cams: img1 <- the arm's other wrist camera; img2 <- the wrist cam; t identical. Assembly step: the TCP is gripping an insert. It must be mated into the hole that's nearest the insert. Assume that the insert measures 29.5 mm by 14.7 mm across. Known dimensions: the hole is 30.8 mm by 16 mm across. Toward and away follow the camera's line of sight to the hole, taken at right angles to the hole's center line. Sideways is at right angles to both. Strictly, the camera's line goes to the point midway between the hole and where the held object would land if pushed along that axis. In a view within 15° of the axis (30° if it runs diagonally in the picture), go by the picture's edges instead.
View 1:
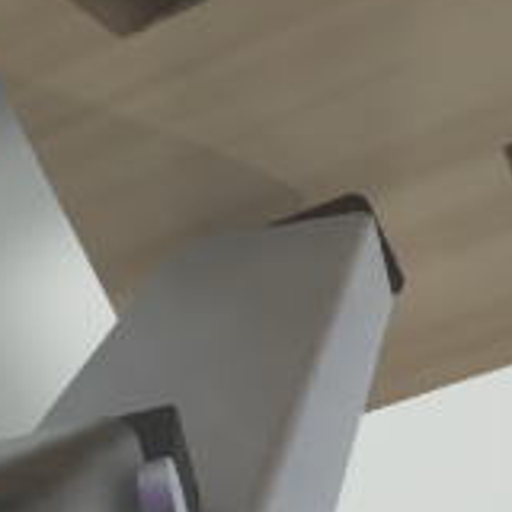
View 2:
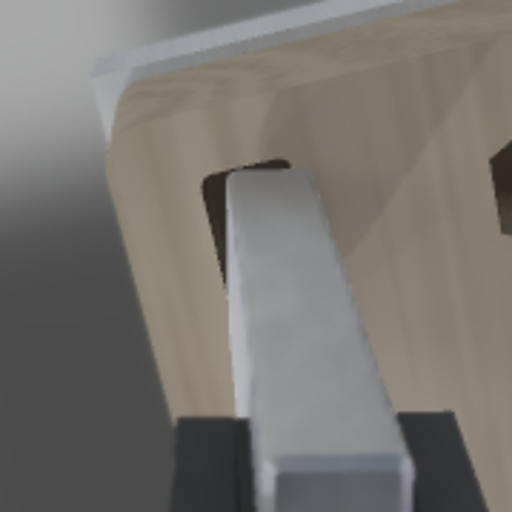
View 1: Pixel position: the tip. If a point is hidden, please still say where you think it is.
[282, 273]

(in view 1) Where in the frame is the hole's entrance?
[286, 276]

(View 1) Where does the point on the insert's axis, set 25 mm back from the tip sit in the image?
[246, 343]

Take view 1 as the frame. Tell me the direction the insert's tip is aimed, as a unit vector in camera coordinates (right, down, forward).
[0.26, -0.27, 0.93]

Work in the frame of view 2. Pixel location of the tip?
[269, 250]

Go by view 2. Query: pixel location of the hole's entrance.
[262, 249]

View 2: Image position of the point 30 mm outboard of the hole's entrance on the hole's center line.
[274, 312]

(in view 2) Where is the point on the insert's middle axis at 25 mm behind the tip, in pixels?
[279, 302]

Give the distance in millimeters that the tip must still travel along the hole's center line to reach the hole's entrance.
1.2 mm

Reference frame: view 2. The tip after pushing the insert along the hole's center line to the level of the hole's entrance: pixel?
[269, 248]

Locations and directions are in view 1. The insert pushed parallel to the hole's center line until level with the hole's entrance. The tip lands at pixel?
[283, 270]

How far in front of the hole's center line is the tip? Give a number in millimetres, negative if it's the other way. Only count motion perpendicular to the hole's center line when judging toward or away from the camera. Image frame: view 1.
0.7

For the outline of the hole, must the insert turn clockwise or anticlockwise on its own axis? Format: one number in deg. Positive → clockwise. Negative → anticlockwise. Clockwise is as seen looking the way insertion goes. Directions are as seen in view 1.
-12

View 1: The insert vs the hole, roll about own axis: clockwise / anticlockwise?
Clockwise

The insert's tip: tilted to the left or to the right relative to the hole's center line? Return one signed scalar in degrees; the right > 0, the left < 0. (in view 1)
0
